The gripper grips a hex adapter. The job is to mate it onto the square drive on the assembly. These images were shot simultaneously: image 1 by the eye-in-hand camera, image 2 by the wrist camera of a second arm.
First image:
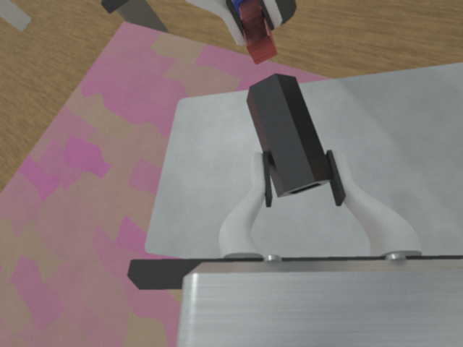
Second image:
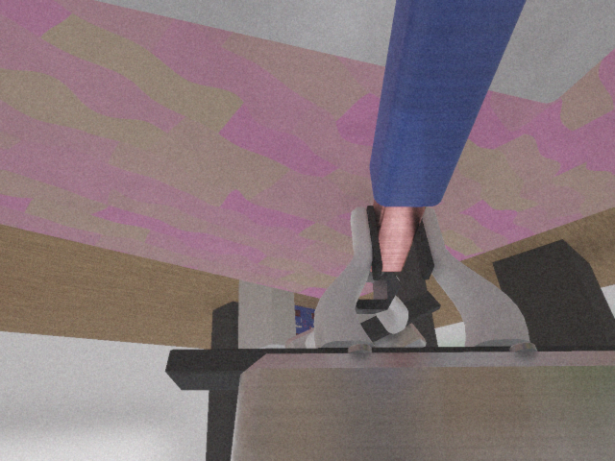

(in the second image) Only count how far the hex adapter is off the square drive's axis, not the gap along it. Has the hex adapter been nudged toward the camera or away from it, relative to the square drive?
Away from it
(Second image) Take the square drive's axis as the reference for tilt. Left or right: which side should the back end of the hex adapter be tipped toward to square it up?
Right
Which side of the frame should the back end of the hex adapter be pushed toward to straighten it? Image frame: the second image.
Right
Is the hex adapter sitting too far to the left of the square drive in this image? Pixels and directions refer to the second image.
Yes
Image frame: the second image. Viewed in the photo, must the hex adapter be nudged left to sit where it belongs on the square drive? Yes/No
No
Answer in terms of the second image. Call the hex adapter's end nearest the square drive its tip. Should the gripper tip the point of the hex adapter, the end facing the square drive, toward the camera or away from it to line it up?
Away from it
